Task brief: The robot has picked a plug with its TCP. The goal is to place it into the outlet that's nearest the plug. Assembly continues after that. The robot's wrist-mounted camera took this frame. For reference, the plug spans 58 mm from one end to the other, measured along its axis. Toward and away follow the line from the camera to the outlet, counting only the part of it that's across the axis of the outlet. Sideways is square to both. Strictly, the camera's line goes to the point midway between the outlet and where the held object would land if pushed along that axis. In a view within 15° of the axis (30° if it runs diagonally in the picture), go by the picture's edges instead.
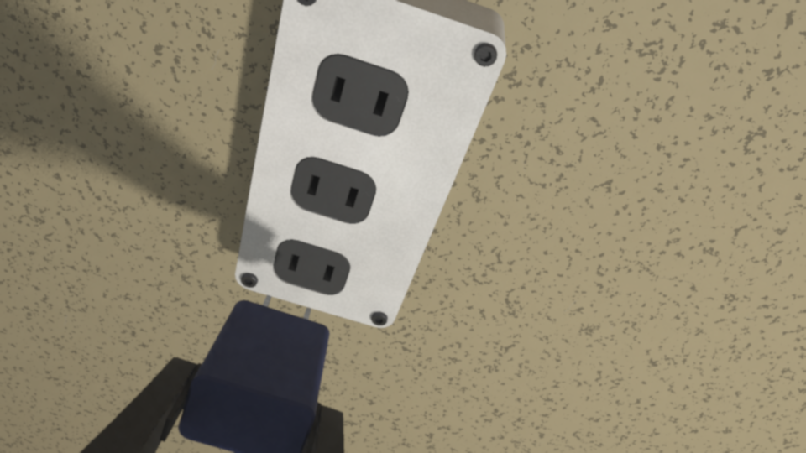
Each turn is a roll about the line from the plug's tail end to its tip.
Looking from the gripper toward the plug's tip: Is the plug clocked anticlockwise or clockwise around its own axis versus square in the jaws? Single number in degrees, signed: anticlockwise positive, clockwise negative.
+1
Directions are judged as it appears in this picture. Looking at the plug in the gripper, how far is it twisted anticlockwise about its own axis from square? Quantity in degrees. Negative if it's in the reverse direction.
+1
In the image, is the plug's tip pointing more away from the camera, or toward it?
away
